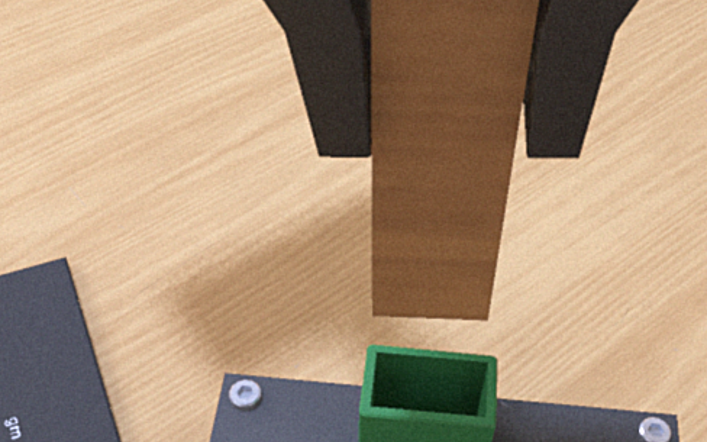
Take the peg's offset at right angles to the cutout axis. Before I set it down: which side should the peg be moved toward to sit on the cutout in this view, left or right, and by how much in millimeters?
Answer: Right, 2 millimeters

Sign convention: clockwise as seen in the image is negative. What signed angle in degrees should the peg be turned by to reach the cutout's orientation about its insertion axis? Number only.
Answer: -3

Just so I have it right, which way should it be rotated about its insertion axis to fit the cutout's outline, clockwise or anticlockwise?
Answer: Clockwise
